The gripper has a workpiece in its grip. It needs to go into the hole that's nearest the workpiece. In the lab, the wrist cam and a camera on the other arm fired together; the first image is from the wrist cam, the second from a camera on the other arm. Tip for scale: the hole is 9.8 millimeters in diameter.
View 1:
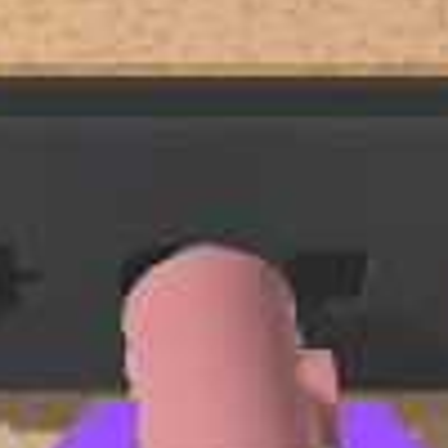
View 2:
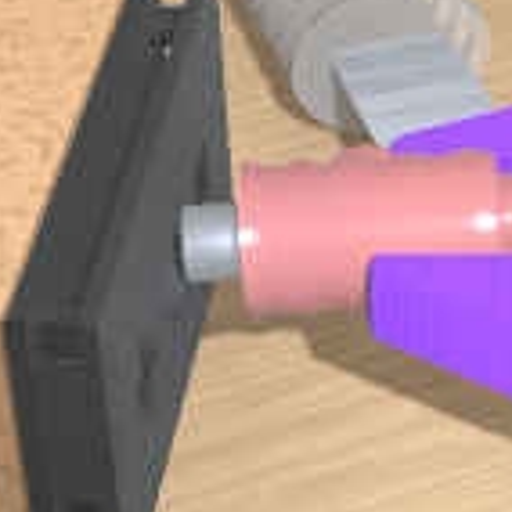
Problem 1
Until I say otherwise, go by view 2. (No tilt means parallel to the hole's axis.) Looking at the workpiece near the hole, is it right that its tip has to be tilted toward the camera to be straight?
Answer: No

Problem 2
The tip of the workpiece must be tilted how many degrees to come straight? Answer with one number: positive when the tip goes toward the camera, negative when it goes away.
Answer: -2.6°

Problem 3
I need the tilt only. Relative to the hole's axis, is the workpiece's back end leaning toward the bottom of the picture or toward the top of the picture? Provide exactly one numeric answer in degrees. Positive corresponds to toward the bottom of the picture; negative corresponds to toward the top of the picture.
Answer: -5.8

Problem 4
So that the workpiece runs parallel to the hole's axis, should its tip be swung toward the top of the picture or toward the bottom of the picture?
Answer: up

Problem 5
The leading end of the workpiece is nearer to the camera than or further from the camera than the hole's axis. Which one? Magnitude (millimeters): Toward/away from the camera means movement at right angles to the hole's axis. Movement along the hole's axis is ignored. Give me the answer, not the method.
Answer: further, 2.5 mm

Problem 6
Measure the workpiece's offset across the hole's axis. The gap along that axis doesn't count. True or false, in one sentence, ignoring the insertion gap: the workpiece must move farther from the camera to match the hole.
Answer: False, it must not move farther from the camera.
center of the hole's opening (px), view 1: (164, 281)
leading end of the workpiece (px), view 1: (204, 275)
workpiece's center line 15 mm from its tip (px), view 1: (216, 372)
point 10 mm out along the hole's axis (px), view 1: (161, 348)
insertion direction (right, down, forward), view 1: [0.00, -0.71, 0.70]
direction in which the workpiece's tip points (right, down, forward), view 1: [-0.09, -0.67, 0.74]
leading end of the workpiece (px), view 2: (186, 244)
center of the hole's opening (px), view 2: (175, 276)
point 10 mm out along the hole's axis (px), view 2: (266, 279)
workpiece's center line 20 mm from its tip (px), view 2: (367, 232)
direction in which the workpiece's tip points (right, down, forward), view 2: [-1.00, 0.06, 0.00]
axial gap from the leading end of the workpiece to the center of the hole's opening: 0.6 mm
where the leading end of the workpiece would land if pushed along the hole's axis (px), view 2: (181, 243)
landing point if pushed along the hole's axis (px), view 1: (204, 272)

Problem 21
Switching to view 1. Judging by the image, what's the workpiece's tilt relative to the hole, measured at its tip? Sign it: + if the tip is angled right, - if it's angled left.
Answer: -5.4°

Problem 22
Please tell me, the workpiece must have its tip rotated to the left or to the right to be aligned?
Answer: To the right.
